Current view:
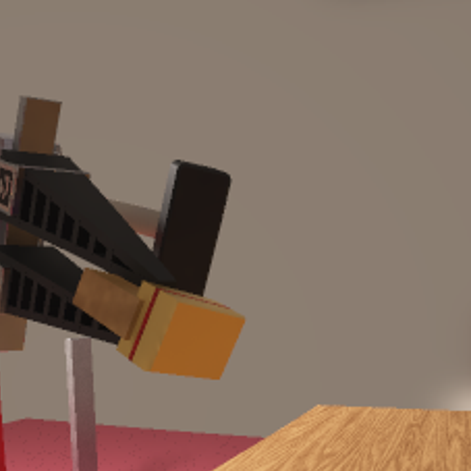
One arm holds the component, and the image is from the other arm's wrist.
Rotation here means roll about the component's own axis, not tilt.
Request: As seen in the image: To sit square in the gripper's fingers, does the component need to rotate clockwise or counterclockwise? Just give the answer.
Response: counterclockwise
